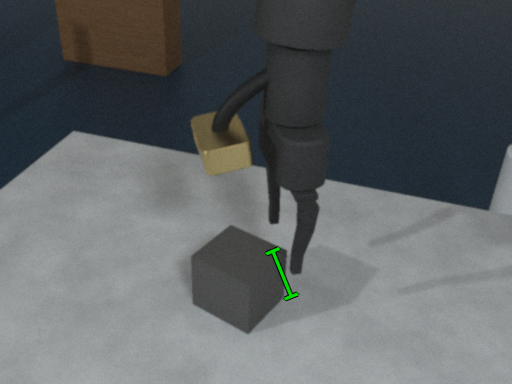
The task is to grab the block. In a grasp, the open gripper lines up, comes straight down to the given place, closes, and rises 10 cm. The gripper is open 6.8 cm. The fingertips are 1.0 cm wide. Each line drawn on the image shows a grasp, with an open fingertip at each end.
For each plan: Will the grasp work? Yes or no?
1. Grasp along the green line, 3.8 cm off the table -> No
